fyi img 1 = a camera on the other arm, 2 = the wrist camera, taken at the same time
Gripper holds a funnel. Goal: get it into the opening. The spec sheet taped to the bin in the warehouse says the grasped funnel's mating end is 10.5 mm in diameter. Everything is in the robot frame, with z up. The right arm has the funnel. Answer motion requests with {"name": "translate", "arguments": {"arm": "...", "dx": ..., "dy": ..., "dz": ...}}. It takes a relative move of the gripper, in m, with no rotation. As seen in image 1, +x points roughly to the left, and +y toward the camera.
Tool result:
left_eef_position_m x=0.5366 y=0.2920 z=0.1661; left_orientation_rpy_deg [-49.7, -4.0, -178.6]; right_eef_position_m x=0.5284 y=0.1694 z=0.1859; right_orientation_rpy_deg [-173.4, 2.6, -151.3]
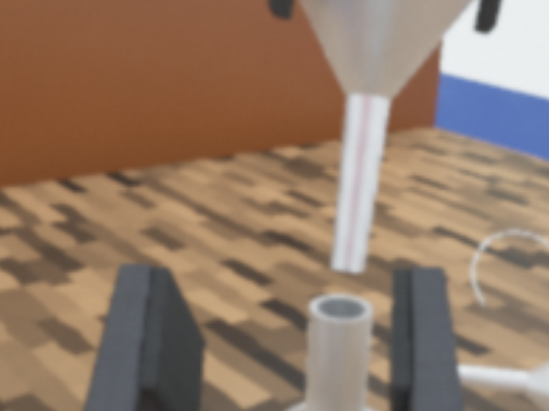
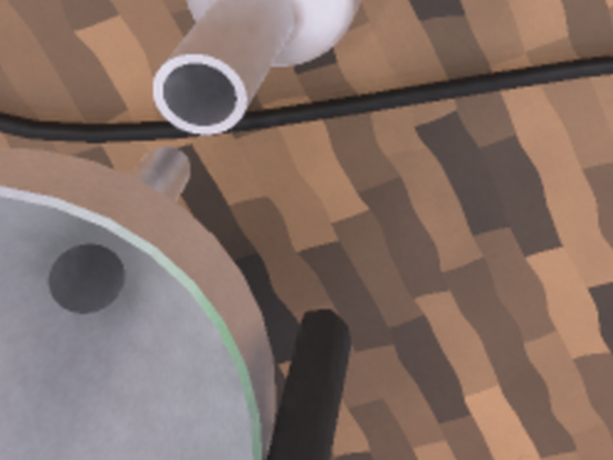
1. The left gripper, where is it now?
x=0.5366 y=0.2920 z=0.1661

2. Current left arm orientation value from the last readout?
[-49.7, -4.0, -178.6]
